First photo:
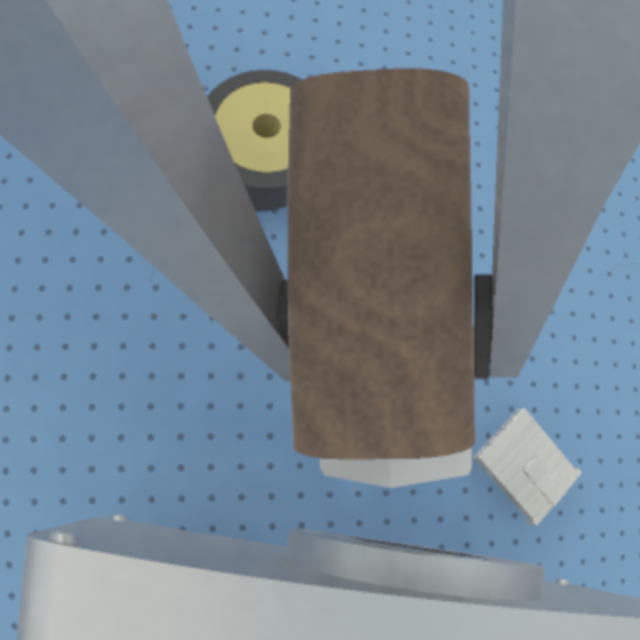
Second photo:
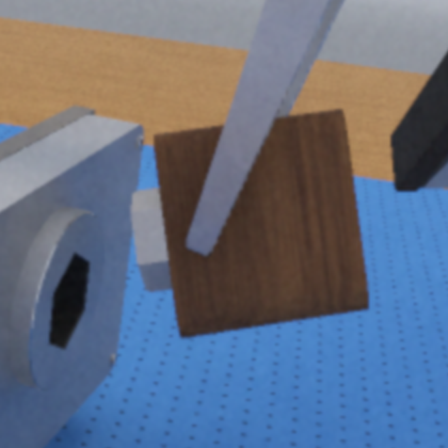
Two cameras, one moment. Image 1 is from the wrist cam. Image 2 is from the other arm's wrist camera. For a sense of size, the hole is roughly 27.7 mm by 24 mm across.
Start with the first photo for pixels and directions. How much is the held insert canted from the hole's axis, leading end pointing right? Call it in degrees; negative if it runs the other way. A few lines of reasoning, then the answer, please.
Leading end at (399, 464)
50 mm back along its center line: (394, 154)
If it were straight, that would be at (446, 193)
The difference has a component of 51.8 px left
At about 5.91 px/mm, that's 51.8 / 5.91 = 8.8 mm
Its back end leans asin(8.8 / 50) = 10° that way, so its leading end points right
Answer: 10
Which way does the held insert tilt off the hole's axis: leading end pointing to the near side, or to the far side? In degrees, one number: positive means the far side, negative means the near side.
21
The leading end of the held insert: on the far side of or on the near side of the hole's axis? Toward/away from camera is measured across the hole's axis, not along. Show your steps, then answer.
The first photo: leading end at (399, 464), hole at (417, 547)
The second photo: leading end at (139, 242), hole at (69, 302)
Let g be the gap along the axis, d the offset away from the first photo's camera, and s the offset to the right in the first photo
s ≈ -5.3 mm
In the first photo it looks 13.2 mm out along the axis: 1.0 g + 0.02 d = 13.2
In the second photo it looks -20.1 mm across the axis (down is positive): 0.99 d + 0.12 s = -20.1
Solving: g = 13.6 mm, d = -19.7 mm
Answer: Near side
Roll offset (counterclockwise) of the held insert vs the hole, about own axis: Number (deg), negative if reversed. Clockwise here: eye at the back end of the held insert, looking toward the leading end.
-23
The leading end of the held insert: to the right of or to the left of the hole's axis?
Left
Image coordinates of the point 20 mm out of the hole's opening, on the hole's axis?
(433, 445)
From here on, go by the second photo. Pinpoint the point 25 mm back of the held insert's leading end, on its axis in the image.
(233, 228)
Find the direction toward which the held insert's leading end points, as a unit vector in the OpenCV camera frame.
[-0.98, 0.13, 0.18]
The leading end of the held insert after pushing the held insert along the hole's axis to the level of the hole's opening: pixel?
(91, 230)
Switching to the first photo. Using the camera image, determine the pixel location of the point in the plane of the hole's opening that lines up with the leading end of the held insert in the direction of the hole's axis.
(387, 546)
